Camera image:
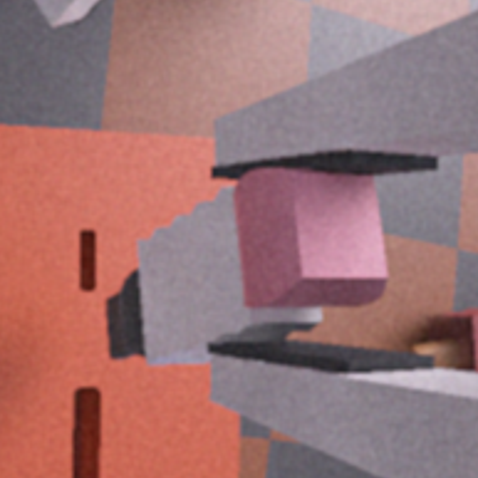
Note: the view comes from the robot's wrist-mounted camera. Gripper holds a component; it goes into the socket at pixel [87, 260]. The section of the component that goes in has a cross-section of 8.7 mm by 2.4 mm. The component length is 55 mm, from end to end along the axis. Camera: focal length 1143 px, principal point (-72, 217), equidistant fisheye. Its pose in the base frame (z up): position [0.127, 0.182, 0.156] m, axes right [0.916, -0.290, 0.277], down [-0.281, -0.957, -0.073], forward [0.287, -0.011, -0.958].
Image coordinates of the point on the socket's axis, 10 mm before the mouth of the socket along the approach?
(118, 257)
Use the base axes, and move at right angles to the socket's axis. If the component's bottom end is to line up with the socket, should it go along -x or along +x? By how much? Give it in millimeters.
3.0 mm +x
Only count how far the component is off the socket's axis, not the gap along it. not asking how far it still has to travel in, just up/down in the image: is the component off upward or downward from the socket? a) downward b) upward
a
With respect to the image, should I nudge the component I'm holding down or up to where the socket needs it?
up
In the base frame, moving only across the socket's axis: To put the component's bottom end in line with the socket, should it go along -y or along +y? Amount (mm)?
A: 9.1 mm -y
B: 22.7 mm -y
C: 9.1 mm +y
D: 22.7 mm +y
C
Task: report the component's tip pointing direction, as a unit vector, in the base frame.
[-0.01, -0.19, -0.98]
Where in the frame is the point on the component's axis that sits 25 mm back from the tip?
(196, 291)
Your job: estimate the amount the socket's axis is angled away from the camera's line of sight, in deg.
24
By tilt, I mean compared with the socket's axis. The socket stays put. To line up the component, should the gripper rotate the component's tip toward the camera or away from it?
Rotate the tip 2° toward the camera.
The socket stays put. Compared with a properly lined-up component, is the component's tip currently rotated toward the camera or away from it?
The tip is rotated 2° away from the camera.
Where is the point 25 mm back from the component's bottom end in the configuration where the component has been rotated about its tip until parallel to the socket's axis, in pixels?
(207, 332)
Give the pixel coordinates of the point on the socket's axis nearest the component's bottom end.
(114, 257)
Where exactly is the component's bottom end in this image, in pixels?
(114, 329)
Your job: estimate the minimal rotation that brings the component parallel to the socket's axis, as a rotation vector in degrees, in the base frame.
[11, -1, 0]
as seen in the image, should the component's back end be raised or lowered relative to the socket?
it should be lowered.
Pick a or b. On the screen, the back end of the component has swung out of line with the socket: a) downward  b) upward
b
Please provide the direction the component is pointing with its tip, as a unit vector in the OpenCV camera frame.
[-0.23, 0.26, 0.94]
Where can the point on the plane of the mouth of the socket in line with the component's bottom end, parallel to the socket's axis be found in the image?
(87, 328)
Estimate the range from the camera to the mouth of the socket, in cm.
16.2 cm
